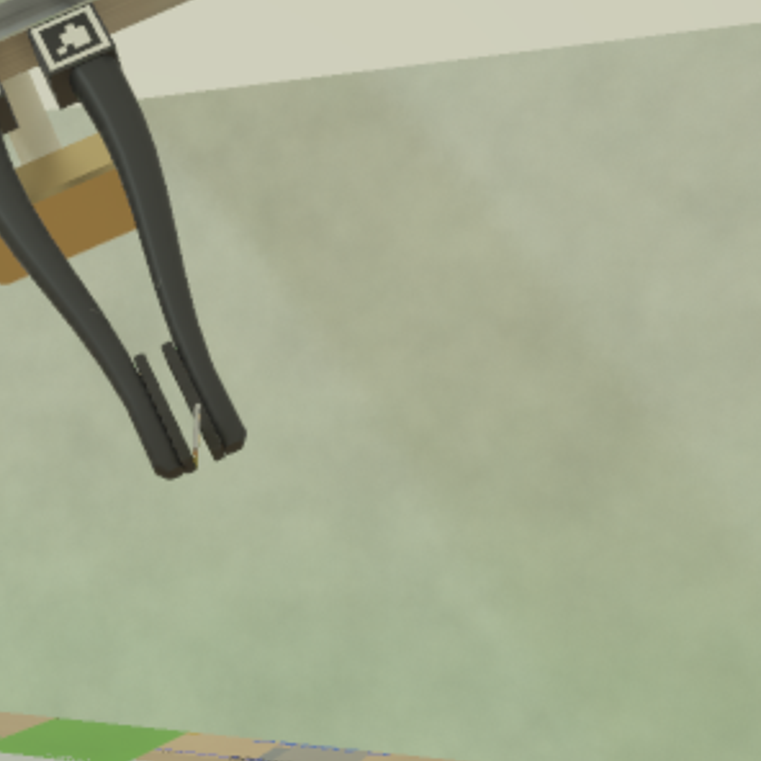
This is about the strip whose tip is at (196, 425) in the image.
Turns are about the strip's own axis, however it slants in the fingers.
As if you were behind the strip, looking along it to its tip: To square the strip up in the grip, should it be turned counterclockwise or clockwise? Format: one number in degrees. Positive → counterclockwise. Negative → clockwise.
-27
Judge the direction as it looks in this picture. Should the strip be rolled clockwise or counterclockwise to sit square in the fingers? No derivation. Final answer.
Counterclockwise
